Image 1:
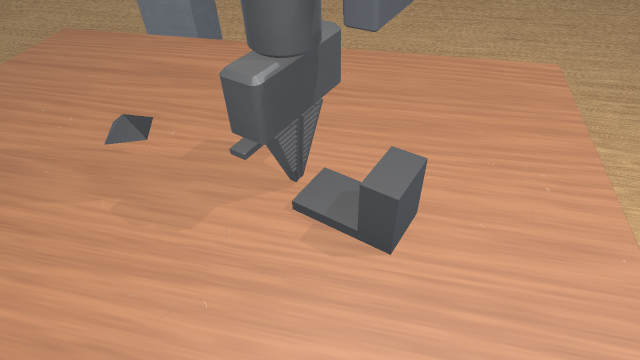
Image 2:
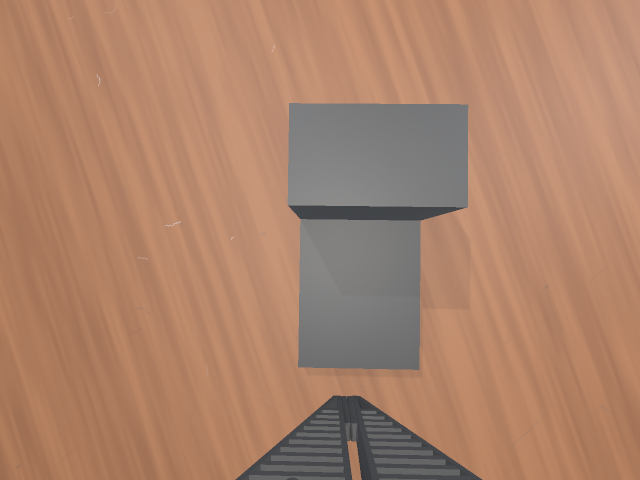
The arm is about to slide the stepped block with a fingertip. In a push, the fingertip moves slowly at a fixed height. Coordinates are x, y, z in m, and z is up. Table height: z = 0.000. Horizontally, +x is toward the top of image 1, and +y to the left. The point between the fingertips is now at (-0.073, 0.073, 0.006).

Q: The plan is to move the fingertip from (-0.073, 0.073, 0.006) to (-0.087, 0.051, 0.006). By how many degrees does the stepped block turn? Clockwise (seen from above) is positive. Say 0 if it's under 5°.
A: 0
